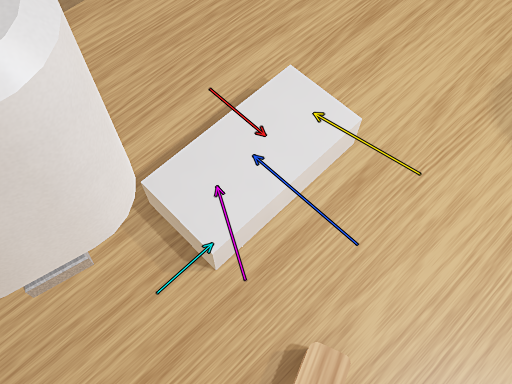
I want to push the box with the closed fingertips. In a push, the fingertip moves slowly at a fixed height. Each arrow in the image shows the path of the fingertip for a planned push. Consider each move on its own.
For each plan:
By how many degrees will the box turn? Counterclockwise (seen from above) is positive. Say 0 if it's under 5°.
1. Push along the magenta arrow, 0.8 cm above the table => -34
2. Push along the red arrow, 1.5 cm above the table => -22
